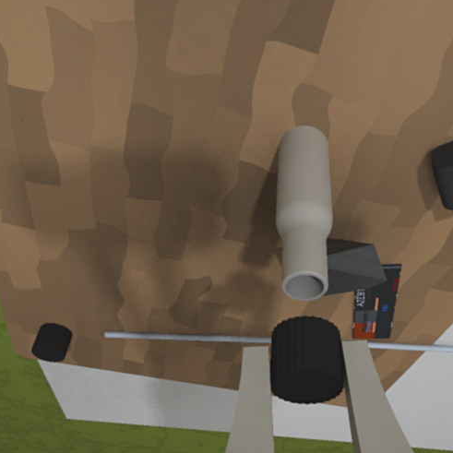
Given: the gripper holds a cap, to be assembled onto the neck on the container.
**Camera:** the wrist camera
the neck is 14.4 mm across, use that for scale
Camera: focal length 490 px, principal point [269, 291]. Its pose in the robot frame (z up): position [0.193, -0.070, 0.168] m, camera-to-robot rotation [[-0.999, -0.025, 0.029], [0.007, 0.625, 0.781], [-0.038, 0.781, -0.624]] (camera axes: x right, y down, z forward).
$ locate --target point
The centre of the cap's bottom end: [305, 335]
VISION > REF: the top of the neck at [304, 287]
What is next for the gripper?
It's lined up and straight, so slide it straight on.
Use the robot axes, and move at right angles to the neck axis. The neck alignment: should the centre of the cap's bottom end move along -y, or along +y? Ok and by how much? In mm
0 mm
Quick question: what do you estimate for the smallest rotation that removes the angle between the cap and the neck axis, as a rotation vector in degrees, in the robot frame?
[0, 0, 0]
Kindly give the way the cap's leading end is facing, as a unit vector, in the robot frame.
[0.00, 0.00, -1.00]
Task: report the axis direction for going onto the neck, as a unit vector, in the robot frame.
[0.00, 0.00, -1.00]
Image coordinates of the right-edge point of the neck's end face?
[328, 287]
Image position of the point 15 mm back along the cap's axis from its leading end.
[306, 382]
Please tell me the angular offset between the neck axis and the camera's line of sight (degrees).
51 deg
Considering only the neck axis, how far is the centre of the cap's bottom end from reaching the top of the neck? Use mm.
18 mm
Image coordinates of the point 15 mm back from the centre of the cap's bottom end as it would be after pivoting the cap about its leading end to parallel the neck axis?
[306, 382]
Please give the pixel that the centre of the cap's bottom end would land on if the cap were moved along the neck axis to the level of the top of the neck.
[305, 287]
